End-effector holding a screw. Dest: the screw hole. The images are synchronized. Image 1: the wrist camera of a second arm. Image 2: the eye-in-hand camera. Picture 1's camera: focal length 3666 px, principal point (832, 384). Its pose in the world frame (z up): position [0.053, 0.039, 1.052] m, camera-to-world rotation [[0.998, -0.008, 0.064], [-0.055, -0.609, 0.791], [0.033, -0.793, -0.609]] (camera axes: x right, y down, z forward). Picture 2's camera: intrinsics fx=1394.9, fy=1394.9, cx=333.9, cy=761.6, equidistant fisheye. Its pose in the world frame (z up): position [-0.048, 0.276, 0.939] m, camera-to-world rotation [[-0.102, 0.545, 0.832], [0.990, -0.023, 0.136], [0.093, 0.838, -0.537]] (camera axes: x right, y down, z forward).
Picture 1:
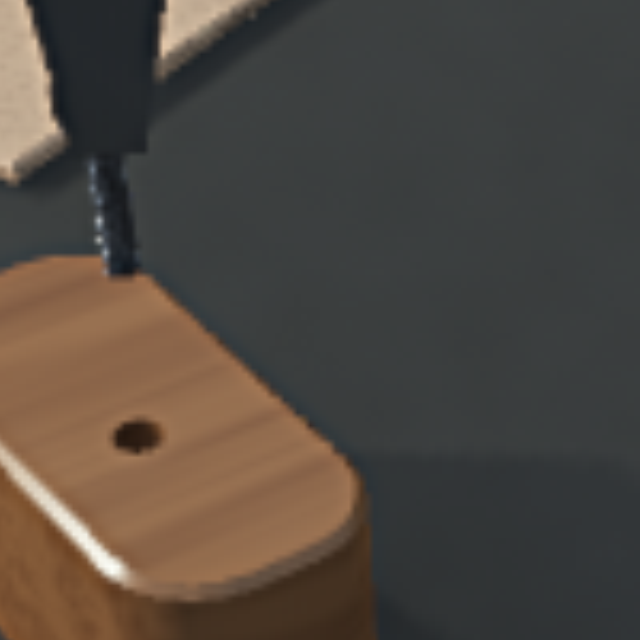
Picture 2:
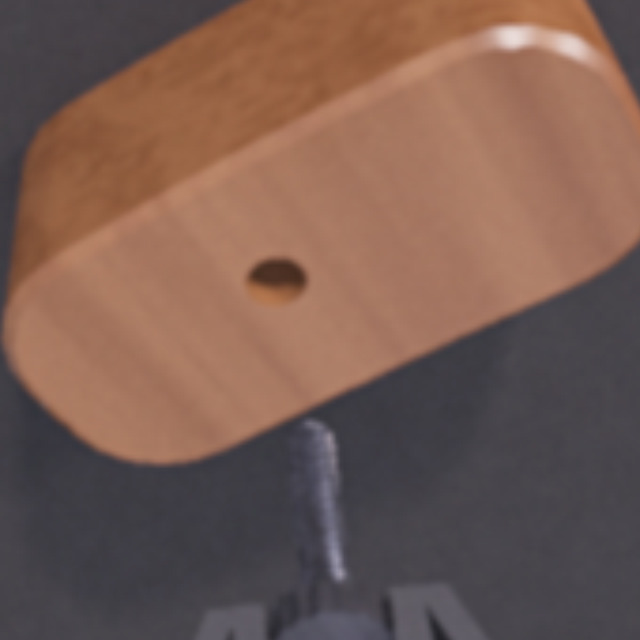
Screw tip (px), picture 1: (123, 270)
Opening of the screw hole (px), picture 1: (138, 436)
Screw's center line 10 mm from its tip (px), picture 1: (107, 170)
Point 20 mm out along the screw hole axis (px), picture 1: (118, 244)
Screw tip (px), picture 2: (309, 438)
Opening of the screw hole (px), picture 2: (276, 281)
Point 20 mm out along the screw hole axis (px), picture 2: (297, 474)
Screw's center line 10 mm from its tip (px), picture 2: (321, 548)
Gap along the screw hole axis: 16.7 mm
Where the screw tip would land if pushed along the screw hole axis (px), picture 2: (290, 282)
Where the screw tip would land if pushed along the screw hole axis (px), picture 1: (140, 428)
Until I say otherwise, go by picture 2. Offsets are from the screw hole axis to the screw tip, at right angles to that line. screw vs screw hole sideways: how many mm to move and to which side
1.0 mm, left
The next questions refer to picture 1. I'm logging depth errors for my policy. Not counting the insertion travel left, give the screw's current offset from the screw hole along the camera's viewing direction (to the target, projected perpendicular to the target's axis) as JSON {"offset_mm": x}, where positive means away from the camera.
{"offset_mm": 1.0}
